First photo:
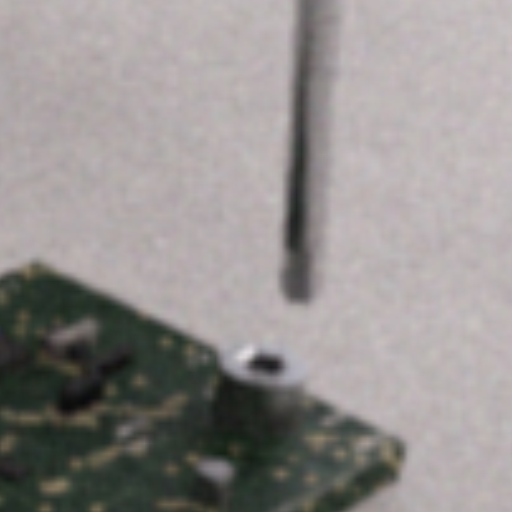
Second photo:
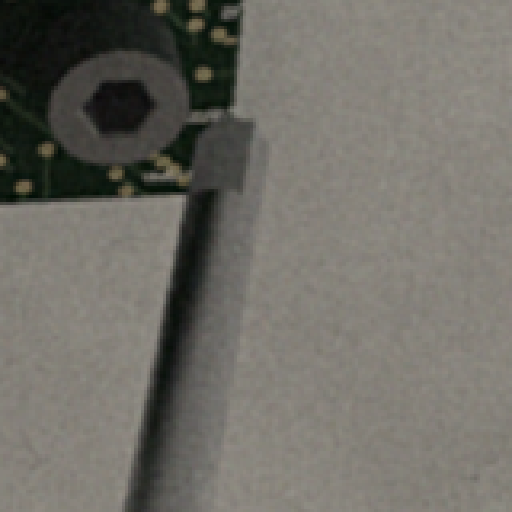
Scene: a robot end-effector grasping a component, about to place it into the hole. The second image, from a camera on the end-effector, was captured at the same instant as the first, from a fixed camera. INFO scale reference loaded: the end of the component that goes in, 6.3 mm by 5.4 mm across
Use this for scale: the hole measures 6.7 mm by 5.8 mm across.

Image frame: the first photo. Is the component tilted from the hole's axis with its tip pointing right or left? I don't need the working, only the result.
Right

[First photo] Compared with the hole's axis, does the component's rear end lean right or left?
Left

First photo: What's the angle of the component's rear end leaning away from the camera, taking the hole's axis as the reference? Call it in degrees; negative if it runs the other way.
-16

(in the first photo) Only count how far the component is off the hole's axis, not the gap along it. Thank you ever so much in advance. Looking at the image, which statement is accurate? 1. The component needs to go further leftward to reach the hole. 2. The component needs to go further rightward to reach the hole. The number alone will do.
1

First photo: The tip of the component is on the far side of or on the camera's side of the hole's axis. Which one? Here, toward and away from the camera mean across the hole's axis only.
Far side
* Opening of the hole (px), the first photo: (264, 362)
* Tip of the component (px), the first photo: (301, 293)
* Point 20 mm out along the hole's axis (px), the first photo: (288, 234)
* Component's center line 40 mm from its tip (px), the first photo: (314, 66)
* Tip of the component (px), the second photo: (234, 139)
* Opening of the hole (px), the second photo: (119, 109)
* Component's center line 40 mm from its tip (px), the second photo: (169, 497)
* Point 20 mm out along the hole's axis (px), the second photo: (151, 253)
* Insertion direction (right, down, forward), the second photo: [-0.06, -0.60, 0.80]
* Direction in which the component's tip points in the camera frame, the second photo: [0.23, -0.63, 0.74]
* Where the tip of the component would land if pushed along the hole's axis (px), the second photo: (219, 90)
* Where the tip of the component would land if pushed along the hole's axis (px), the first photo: (292, 339)
